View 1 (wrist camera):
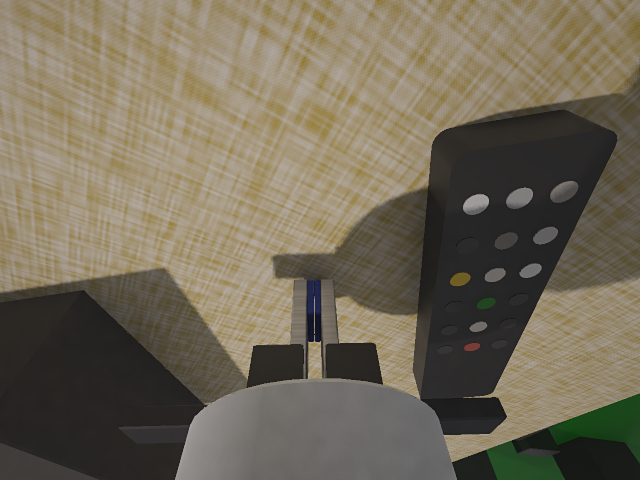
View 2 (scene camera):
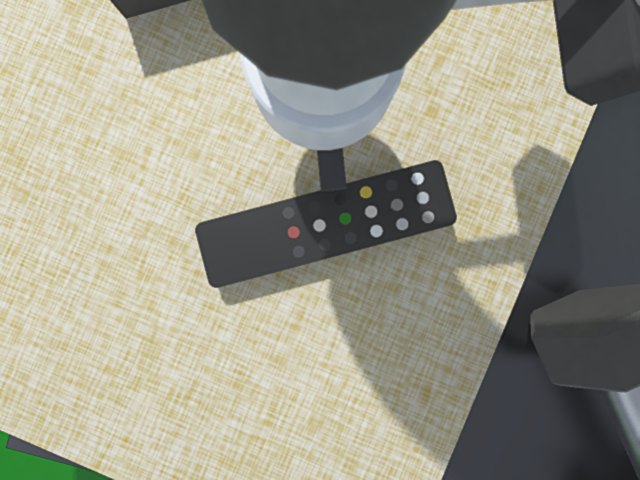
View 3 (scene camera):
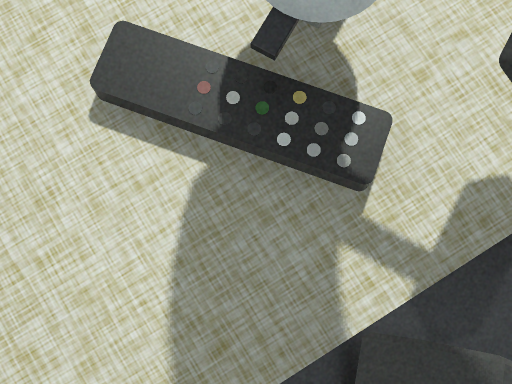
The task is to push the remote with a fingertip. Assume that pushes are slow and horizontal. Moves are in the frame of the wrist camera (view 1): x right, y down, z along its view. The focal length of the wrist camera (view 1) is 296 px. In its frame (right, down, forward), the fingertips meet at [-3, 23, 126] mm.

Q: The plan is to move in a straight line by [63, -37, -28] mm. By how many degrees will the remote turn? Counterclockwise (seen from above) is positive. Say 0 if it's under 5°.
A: -20

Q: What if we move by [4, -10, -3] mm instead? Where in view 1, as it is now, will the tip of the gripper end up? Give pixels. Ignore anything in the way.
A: [322, 272]

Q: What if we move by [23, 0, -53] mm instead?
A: [400, 334]

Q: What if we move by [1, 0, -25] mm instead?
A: [315, 308]
